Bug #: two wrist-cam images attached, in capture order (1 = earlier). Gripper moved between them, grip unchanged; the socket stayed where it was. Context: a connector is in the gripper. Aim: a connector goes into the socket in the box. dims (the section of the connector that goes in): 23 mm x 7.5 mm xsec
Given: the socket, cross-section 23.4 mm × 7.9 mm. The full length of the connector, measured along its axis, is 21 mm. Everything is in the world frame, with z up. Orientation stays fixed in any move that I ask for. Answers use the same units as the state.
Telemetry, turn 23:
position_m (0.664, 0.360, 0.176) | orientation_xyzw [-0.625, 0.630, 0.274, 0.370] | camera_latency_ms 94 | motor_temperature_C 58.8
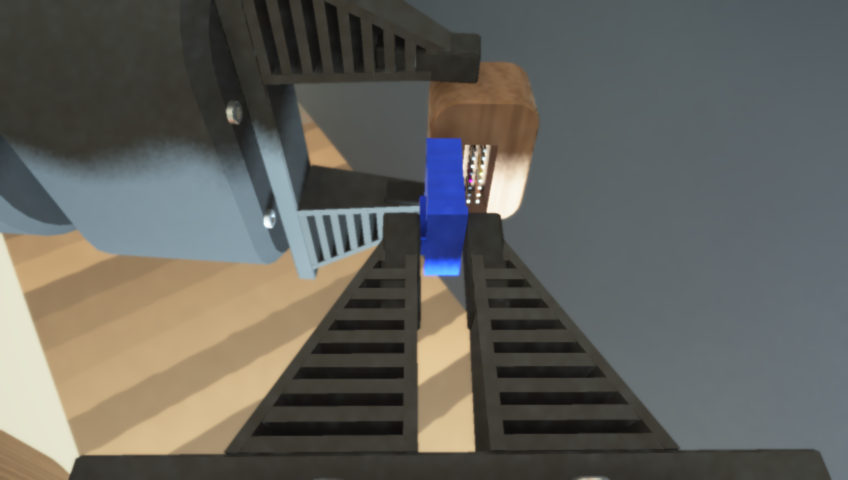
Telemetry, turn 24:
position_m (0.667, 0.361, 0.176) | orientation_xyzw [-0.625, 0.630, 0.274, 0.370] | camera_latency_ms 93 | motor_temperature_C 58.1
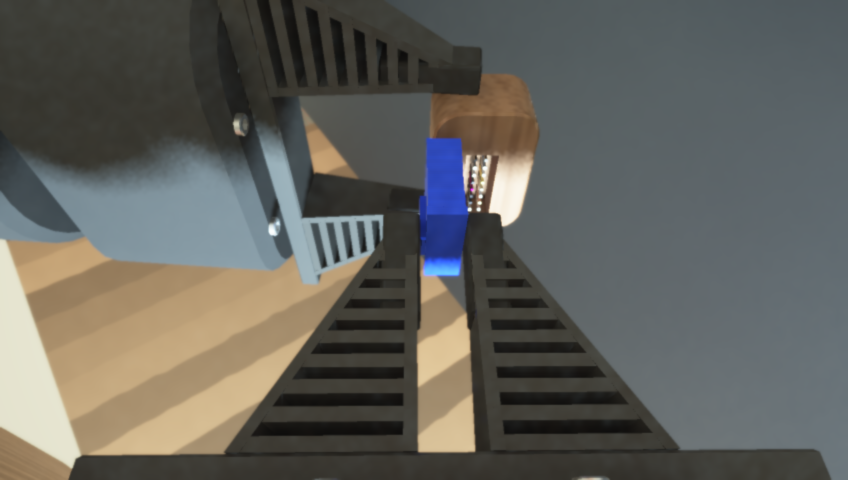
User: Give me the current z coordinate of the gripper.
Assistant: 0.176
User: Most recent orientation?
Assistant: [-0.625, 0.630, 0.274, 0.370]
